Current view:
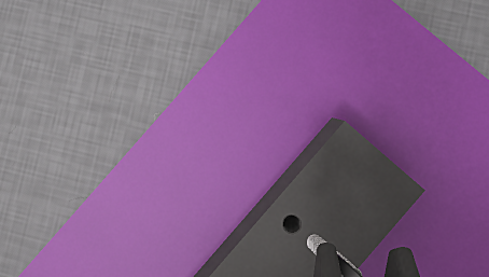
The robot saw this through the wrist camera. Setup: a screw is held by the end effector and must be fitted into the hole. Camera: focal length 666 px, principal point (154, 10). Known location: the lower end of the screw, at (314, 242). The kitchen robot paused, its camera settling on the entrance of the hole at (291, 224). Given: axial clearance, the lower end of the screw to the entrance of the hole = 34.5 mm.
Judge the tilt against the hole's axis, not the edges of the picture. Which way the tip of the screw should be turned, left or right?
It should be turned to the right.
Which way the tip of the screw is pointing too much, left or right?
It points too much to the left.
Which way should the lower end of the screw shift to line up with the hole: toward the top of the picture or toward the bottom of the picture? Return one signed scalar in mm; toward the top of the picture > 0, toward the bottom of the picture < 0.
-2.5
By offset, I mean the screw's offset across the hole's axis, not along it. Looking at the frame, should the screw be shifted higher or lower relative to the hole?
Lower
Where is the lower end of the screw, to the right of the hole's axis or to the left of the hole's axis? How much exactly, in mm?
Right, 1.5 mm
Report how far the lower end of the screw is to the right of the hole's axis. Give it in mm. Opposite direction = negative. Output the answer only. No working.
1.5
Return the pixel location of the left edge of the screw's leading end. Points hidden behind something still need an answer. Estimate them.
(306, 242)
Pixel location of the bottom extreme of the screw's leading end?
(314, 250)
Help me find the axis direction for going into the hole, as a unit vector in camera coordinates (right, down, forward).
[0.09, 0.11, 0.99]
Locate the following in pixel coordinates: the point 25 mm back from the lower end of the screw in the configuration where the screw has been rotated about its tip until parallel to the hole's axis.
(331, 269)
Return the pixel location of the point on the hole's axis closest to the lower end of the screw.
(308, 252)
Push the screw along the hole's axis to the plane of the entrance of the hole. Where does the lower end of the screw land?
(296, 215)
